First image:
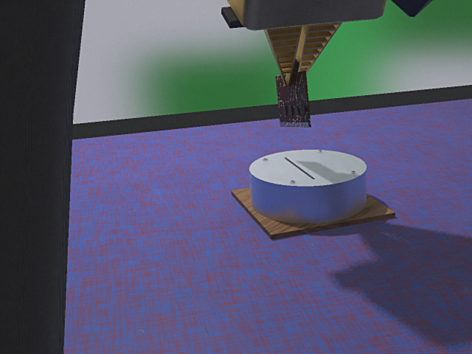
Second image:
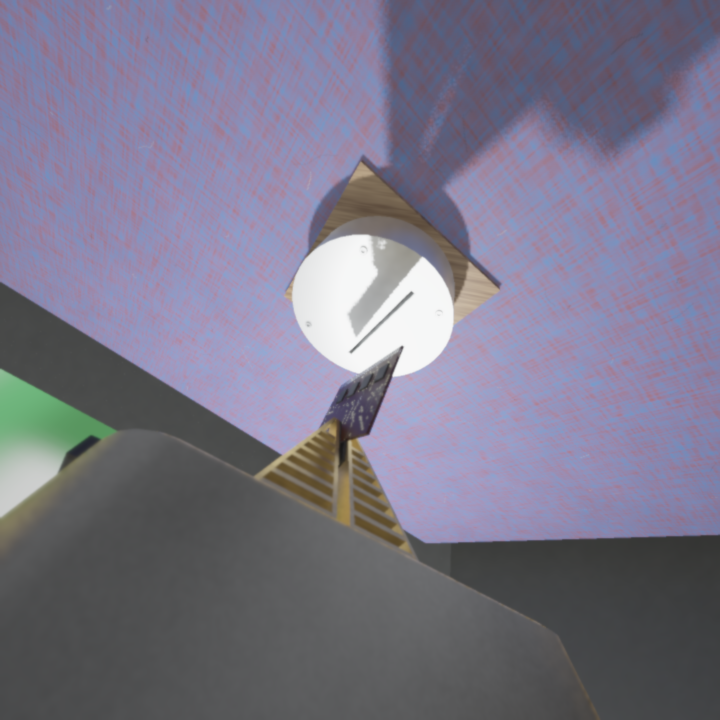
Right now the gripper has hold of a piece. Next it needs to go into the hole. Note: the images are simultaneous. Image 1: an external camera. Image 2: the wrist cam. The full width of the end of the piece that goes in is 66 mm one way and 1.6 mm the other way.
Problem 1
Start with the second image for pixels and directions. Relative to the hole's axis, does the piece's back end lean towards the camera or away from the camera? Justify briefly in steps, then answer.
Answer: Leading end at (367, 369)
30 mm back along its center line: (345, 415)
If it were straight, that would be at (352, 412)
The difference has a component of 6.8 px away from the camera
At about 1.17 px/mm, that's 6.8 / 1.17 = 5.8 mm
Its back end leans asin(5.8 / 30) = 11° that way, so its leading end points towards the camera
So: away
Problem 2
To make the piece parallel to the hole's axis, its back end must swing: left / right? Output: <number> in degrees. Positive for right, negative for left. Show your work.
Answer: Leading end at (367, 369)
30 mm back along its center line: (345, 415)
If it were straight, that would be at (352, 412)
The difference has a component of 5.2 px left
At about 2.07 px/mm, that's 5.2 / 2.07 = 2.5 mm
Its back end leans asin(2.5 / 30) = 5° that way, so its leading end points right
So: 5
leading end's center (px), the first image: (294, 126)
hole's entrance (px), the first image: (299, 167)
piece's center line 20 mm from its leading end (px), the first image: (292, 103)
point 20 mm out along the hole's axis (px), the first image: (298, 145)
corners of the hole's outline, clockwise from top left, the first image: (284, 157), (286, 157), (315, 178), (312, 178)
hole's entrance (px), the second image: (377, 326)
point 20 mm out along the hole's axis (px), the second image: (370, 346)
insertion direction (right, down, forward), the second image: [0.26, -0.66, 0.70]
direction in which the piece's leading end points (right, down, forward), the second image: [0.38, -0.75, 0.55]
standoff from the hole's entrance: 37.4 mm
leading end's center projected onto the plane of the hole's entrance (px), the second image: (381, 329)
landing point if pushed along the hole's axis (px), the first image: (295, 168)
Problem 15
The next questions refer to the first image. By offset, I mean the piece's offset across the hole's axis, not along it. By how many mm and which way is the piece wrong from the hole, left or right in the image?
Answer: 2.9 mm left
